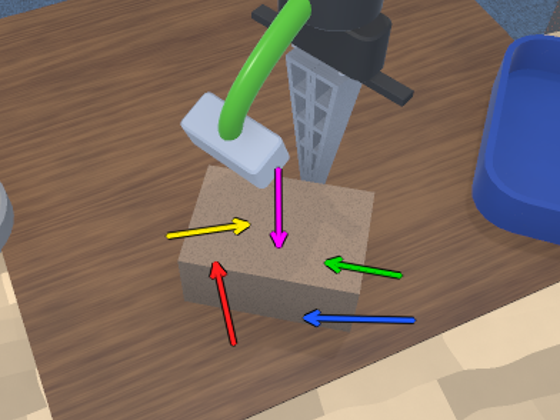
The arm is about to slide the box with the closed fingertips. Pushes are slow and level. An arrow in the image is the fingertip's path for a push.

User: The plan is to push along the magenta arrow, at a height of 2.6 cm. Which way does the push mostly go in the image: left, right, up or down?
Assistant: down

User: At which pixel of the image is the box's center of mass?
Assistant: (278, 247)

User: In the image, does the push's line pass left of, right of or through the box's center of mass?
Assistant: Through it

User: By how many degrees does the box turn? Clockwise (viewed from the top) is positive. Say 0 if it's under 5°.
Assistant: 0
